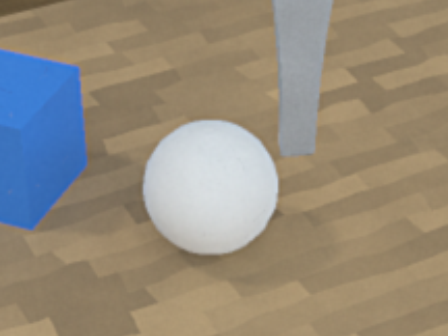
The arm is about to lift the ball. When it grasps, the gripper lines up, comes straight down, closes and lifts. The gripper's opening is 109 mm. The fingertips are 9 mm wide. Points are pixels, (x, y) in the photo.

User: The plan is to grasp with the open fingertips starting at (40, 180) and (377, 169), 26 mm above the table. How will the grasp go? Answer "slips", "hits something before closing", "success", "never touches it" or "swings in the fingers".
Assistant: success
